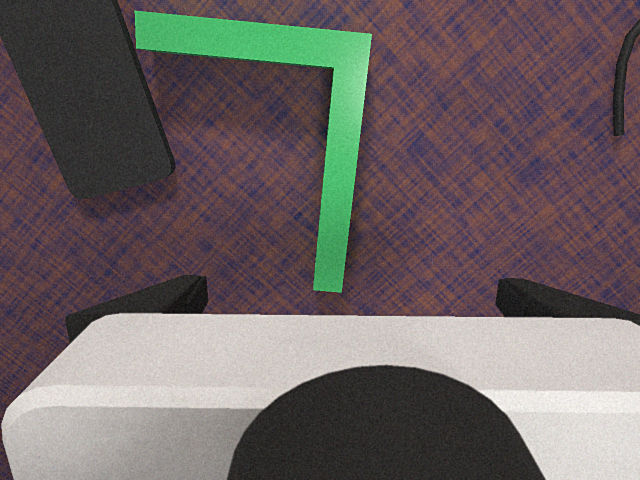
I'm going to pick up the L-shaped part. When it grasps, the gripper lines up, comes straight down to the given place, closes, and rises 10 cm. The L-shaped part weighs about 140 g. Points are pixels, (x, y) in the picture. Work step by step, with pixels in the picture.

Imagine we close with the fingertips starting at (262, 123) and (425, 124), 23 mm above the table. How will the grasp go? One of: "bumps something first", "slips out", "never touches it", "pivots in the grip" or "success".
Way in: clear.
The fingers overlap it by 3 mm from their tips.
Width at the pads: 20 mm
Once gripped, the pads press on it about 5° from head-on.
Weight: about 140 g
Center of mass: (300, 119), 29 mm horizontally from the middle of where it's gripped
The pads can hold that.
Answer: success
